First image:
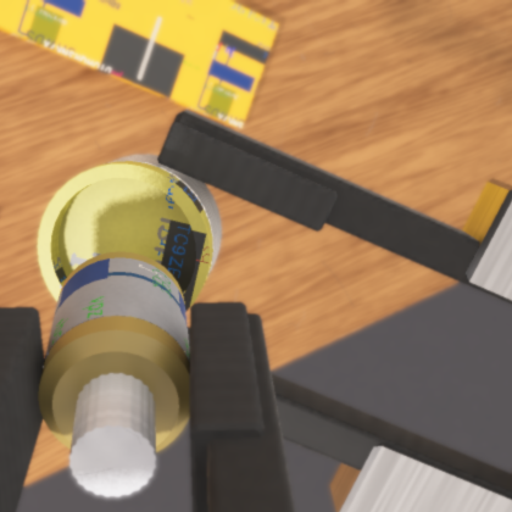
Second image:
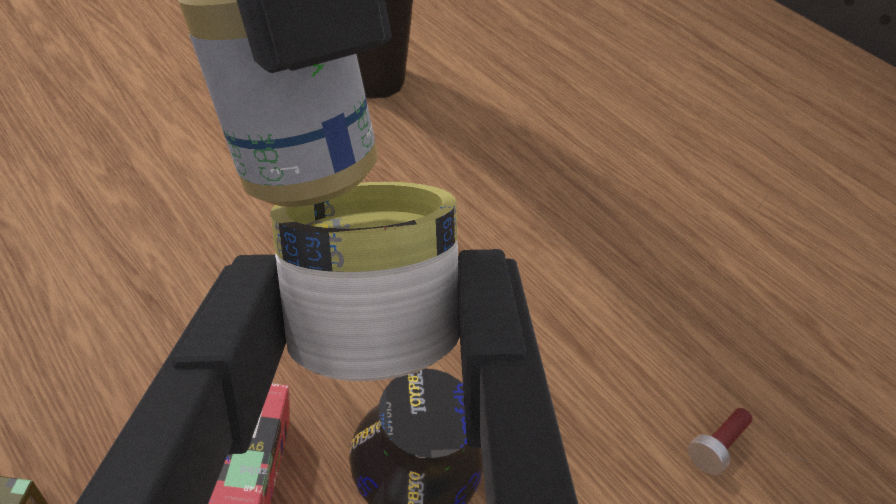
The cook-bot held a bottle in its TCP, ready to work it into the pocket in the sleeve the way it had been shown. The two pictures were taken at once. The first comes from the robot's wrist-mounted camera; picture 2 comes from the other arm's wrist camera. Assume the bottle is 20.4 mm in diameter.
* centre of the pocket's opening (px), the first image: (122, 252)
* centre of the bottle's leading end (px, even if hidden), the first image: (121, 305)
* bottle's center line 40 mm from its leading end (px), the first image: (113, 449)
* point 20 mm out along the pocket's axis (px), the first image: (94, 277)
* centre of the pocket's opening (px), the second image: (364, 204)
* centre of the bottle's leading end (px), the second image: (313, 178)
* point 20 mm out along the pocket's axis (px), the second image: (354, 74)
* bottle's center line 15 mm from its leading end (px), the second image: (286, 83)
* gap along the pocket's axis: 5.3 mm
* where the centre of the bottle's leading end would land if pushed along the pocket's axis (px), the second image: (317, 212)
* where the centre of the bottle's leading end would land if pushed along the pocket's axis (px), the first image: (128, 297)
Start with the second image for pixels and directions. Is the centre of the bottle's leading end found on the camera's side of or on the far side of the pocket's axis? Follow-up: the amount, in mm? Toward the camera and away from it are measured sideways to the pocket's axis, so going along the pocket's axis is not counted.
camera's side, 2.7 mm
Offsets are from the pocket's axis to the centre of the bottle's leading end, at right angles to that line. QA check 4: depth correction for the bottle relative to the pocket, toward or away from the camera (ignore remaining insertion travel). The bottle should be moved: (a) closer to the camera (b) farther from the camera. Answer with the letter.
b
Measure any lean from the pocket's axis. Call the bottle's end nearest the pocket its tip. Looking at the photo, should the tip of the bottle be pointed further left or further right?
It should be pointed further left.
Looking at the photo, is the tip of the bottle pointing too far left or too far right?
It's pointing too far right.
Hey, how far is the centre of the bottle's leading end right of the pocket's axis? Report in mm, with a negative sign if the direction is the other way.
-7.3
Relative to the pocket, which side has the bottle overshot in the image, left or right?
Left
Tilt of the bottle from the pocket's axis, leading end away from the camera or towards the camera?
away
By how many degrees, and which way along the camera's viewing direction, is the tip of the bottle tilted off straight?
12° away from the camera
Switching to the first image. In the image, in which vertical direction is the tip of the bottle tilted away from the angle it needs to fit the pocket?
Up
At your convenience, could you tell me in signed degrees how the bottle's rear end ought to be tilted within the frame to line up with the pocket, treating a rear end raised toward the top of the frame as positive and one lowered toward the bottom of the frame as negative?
+11°
